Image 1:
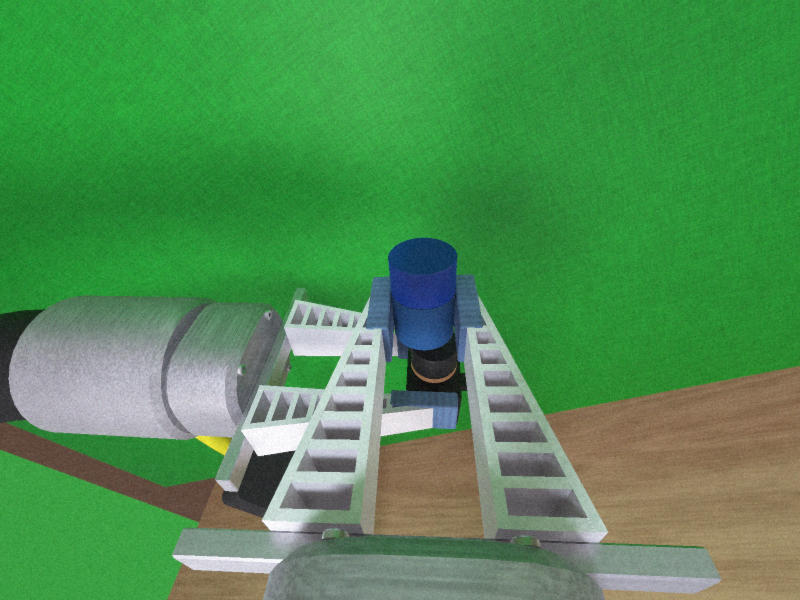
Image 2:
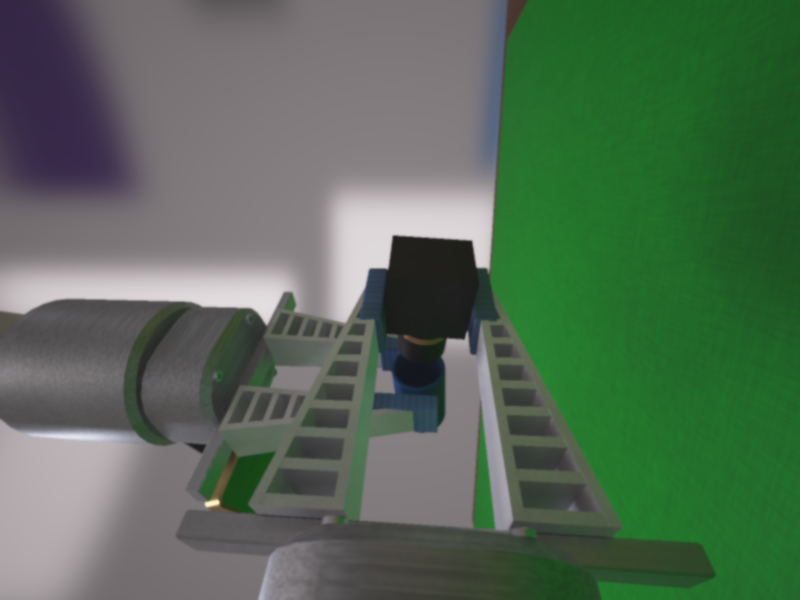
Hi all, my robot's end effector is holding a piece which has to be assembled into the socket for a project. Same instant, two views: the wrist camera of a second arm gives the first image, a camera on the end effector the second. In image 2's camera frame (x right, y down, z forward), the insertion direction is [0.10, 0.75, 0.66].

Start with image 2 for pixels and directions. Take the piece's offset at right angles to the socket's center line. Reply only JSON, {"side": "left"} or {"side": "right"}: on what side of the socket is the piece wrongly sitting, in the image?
{"side": "right"}
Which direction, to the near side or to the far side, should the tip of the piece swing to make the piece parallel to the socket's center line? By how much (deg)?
2 deg to the near side
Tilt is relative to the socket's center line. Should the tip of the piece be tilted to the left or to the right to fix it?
The tip should be tilted to the right.
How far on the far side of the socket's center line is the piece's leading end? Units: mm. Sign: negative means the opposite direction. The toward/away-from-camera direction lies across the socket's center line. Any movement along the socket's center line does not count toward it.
4
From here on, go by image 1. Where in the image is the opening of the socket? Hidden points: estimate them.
(423, 329)
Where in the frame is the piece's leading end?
(434, 341)
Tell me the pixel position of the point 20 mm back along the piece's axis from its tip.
(433, 366)
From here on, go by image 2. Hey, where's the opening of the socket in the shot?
(418, 367)
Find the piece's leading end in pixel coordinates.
(420, 345)
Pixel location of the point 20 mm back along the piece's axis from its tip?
(425, 314)
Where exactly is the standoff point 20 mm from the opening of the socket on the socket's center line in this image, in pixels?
(415, 337)
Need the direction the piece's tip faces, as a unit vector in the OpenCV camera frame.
[-0.03, 0.73, 0.68]
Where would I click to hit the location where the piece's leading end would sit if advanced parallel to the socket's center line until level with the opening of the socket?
(421, 359)
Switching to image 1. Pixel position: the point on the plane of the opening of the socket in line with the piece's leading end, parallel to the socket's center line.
(434, 326)
